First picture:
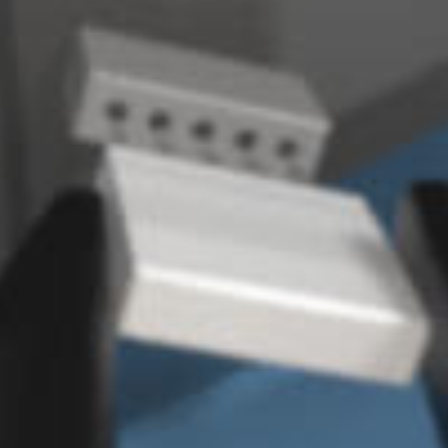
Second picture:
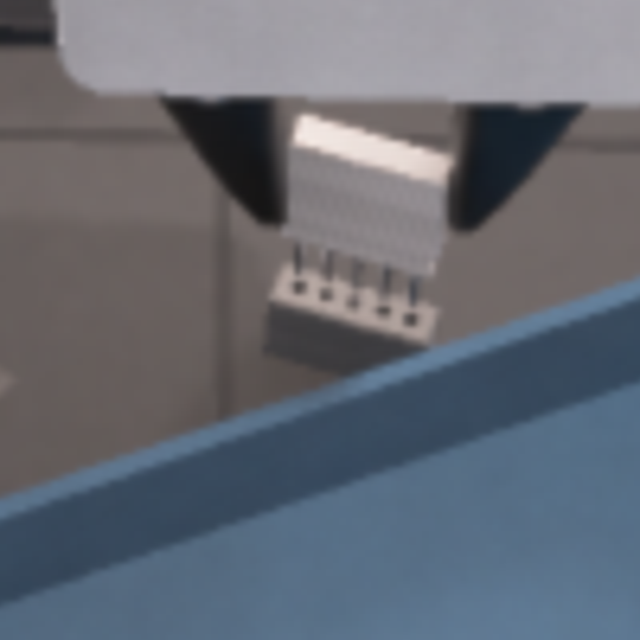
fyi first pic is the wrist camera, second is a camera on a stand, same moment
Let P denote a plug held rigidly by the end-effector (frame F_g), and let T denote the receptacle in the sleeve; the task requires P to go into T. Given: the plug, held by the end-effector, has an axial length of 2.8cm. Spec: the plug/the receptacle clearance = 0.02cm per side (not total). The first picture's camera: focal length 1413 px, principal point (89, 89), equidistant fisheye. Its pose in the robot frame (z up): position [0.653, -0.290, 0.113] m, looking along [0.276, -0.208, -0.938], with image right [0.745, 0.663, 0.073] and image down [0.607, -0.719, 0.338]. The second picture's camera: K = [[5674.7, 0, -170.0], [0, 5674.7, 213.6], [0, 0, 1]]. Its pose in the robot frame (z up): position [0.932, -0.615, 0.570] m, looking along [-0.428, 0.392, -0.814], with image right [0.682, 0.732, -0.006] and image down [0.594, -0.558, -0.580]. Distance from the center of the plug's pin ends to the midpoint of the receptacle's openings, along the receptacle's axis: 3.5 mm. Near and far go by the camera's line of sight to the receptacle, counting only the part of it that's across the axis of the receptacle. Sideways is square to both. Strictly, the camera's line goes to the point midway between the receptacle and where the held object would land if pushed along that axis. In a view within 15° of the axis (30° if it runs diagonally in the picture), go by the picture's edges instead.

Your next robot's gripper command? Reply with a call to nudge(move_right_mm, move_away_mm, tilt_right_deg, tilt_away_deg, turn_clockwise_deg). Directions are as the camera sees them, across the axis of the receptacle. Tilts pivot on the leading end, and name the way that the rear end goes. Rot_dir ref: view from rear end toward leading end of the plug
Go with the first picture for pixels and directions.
nudge(0.2, 0.0, 0, 0, 0)

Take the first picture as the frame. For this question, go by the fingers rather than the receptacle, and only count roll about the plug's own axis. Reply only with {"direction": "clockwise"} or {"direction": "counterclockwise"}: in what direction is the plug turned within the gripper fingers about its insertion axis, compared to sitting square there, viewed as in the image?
{"direction": "clockwise"}

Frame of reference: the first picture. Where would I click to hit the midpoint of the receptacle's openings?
(203, 132)

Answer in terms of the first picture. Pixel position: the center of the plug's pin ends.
(207, 150)

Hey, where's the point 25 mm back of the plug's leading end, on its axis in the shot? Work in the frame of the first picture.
(271, 309)

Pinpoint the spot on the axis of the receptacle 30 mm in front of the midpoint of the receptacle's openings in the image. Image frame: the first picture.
(278, 321)

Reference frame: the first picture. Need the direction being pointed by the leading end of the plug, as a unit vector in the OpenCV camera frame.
[-0.07, -0.34, 0.94]

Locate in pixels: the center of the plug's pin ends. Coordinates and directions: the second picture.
(355, 286)

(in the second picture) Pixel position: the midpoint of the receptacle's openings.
(354, 303)

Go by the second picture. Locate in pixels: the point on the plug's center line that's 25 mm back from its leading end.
(370, 163)

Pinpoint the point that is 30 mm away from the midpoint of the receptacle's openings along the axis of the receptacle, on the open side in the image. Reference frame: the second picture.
(372, 155)

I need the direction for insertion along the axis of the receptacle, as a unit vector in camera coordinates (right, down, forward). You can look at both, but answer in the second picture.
[0.01, 0.58, 0.81]

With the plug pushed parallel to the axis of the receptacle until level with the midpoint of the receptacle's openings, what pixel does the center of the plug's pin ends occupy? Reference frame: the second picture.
(353, 303)

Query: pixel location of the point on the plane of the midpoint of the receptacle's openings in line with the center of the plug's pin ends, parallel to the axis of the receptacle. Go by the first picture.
(201, 133)
